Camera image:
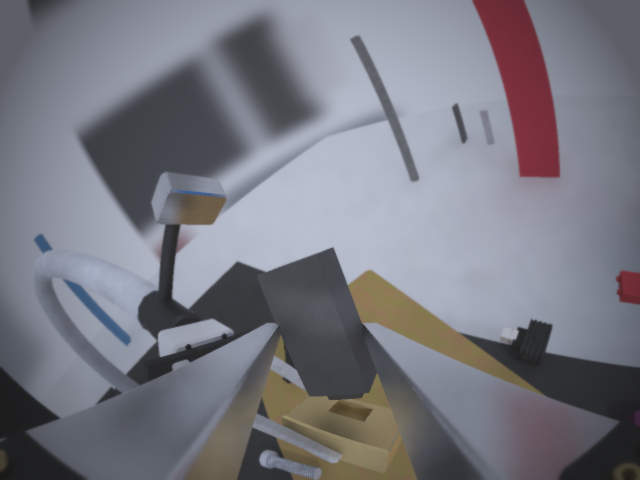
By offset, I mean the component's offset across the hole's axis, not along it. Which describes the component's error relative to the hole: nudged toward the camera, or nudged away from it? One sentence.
It's nudged toward the camera.
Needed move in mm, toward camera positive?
-3 mm
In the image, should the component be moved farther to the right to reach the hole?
Yes
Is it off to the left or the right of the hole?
left
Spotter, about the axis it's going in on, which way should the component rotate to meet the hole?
Clockwise
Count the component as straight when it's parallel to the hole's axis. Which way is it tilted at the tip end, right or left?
right
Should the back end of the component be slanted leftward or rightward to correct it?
It should be slanted rightward.
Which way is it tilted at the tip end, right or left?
right
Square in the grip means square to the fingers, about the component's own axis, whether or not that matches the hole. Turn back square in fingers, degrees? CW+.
-26°
